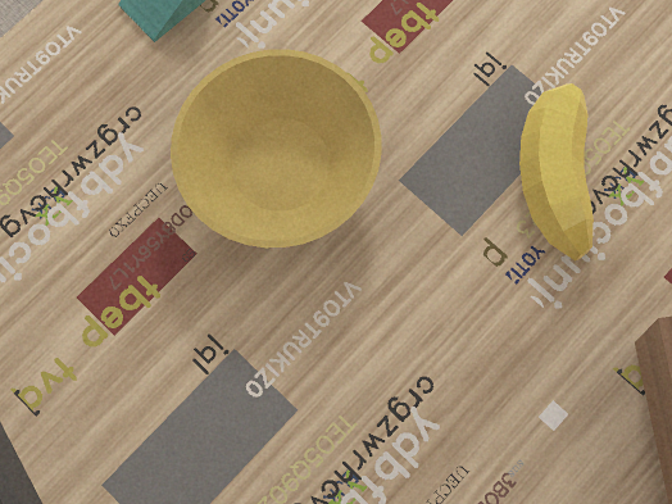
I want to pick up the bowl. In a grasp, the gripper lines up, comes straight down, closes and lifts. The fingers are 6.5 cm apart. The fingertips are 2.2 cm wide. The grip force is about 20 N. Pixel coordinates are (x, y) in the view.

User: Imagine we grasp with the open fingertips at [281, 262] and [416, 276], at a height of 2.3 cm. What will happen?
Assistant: A finger hits the bowl on the way in.
